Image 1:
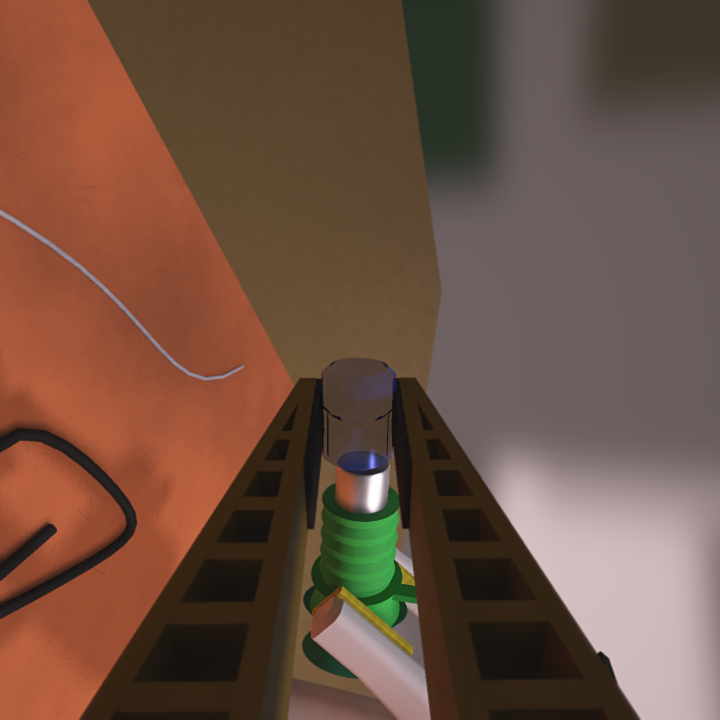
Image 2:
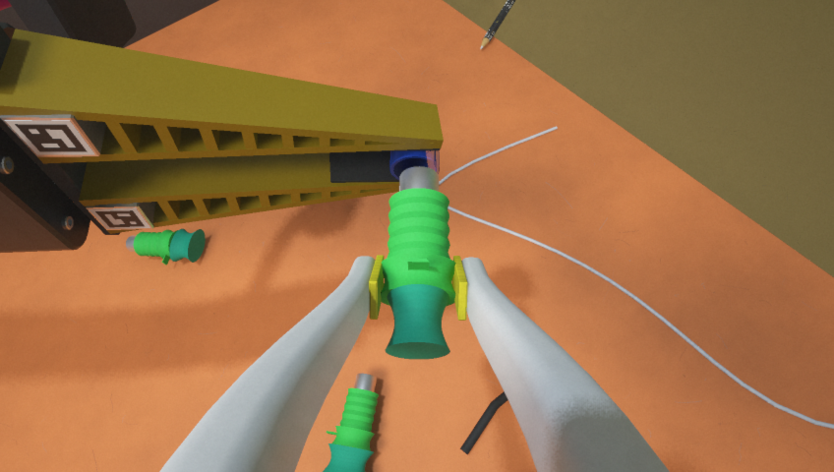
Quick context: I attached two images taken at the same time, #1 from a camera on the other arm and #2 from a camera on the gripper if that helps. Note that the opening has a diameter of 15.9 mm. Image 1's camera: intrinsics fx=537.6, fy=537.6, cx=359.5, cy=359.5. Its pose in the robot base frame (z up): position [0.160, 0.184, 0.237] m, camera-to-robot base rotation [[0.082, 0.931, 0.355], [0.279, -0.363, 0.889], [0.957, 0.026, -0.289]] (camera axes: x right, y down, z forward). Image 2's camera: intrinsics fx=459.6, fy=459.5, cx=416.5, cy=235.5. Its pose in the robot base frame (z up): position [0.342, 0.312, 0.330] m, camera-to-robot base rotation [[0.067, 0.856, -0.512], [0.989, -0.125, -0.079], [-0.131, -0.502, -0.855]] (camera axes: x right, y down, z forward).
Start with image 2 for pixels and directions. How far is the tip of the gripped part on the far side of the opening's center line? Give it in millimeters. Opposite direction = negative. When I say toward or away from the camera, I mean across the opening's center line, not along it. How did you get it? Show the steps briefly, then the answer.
Image 2: leading end at (419, 176), opening at (414, 170)
Image 1: leading end at (363, 462), opening at (357, 453)
Let g be the gap along the axis, d the offset away from image 2's camera, and s the offset to the right in image 2
s ≈ 1.7 mm
In image 2 it looks 2.2 mm out along the axis: 0.83 g + 0.56 d = 2.2
In image 1 it looks 1.7 mm across the axis (right is positive): -0.99 d + 0.15 s = 1.7
Solving: g = 3.6 mm, d = -1.5 mm
So: -1.5
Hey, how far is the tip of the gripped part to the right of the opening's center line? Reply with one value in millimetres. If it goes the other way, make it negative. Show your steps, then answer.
Leading end at (419, 176), opening at (414, 170)
Gap along the axis ≈ 3.6 mm
Pushed straight in, it lands at (419, 168)
Its miss has a component of 4.6 px right
Scale that way ≈ 2.69 px/mm
Offset = 4.6 / 2.69 = 1.7 mm
So: +1.7
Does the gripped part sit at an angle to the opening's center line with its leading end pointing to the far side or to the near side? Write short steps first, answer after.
If it were straight, the gripped part would be seen about 57° from end-on
It's seen about 59° from end-on
Its rear end leans 59 - 57 = 2° to the far side, so its leading end points to the near side
So: near side
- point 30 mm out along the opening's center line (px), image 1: (355, 549)
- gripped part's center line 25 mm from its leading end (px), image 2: (418, 239)
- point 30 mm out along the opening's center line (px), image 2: (414, 243)
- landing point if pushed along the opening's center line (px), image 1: (363, 450)
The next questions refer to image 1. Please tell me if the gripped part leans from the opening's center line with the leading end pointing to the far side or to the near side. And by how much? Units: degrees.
0°
